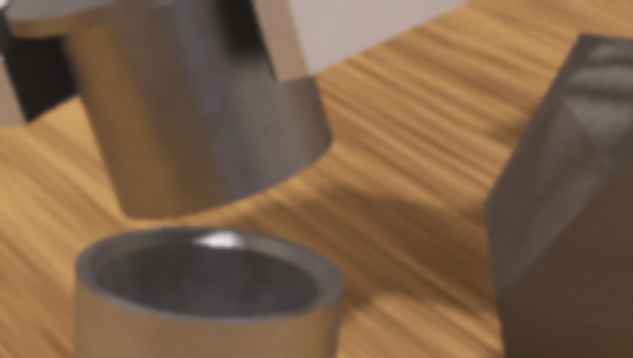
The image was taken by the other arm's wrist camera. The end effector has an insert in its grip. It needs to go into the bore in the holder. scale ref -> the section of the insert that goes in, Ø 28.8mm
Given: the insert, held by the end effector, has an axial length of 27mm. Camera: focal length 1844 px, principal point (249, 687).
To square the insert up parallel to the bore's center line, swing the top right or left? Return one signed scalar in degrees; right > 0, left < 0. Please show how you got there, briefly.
Bottom at (225, 172)
20 mm back along its center line: (174, 18)
If it were straight, that would be at (235, 11)
The difference has a component of 60.5 px left
At about 8.17 px/mm, that's 60.5 / 8.17 = 7.4 mm
Its top leans asin(7.4 / 20) = 22° that way, so its bottom points right
=> +22
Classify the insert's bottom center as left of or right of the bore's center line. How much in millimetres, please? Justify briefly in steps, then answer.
Bottom at (225, 172), bore at (209, 271)
Gap along the axis ≈ 12.4 mm
Pushed straight in, it lands at (220, 265)
Its miss has a component of 9.9 px right
Scale that way ≈ 7.62 px/mm
Offset = 9.9 / 7.62 = 1.3 mm
=> 1.3 mm right
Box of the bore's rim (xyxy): [99, 233, 319, 314]
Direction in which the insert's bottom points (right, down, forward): [0.31, 0.81, 0.50]
